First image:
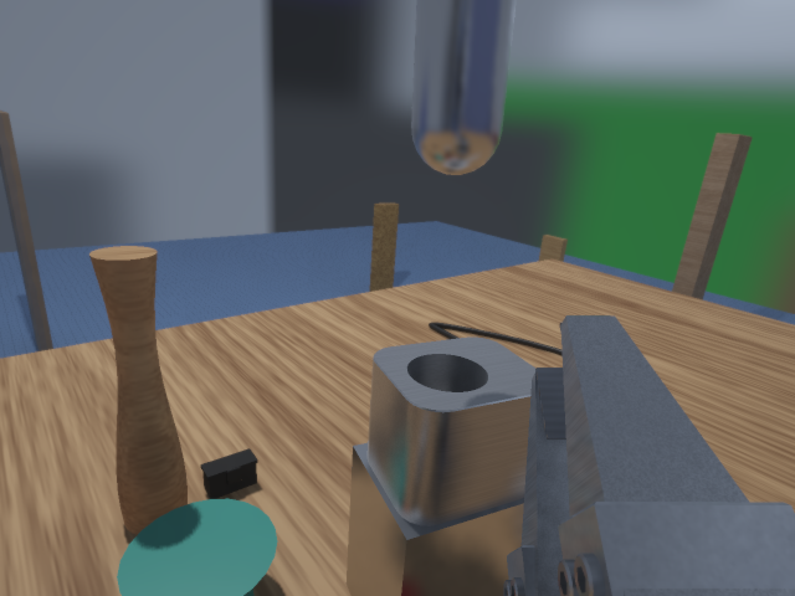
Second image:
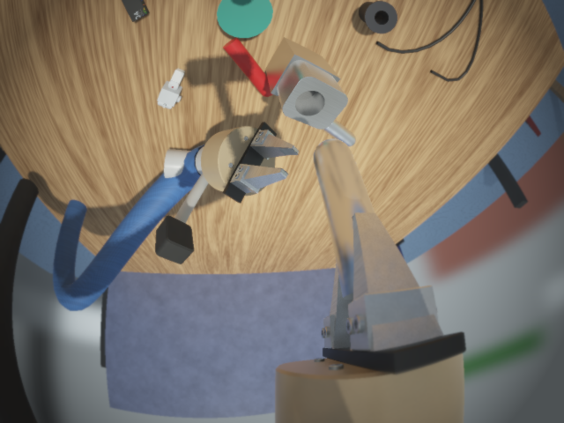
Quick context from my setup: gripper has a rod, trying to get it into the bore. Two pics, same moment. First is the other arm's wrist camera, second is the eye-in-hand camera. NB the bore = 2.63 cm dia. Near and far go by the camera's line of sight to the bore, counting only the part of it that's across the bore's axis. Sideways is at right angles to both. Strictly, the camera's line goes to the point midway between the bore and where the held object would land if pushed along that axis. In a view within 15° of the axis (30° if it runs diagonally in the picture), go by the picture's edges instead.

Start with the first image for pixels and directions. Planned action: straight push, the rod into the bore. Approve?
Not yet. Shift the rod 5.1 mm right and 0.7 mm toward the camera. Then push it straight in.
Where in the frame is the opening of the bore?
(447, 371)
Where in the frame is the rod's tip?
(453, 174)
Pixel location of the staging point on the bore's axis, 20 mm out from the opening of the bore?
(454, 313)
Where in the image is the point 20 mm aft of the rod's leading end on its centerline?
(458, 96)
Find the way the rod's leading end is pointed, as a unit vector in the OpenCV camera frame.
[-0.04, 0.93, 0.36]
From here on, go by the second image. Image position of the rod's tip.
(328, 145)
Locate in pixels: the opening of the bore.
(310, 103)
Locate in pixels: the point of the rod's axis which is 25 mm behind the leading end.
(337, 173)
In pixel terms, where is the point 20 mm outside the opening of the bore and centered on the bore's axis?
(315, 116)
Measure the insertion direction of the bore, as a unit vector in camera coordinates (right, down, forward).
[-0.13, -0.84, 0.52]
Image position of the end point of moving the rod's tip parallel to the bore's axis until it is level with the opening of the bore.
(308, 99)
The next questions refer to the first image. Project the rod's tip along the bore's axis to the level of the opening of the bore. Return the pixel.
(432, 368)
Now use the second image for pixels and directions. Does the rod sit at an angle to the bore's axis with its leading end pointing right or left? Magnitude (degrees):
2 degrees right
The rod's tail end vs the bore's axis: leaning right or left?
left
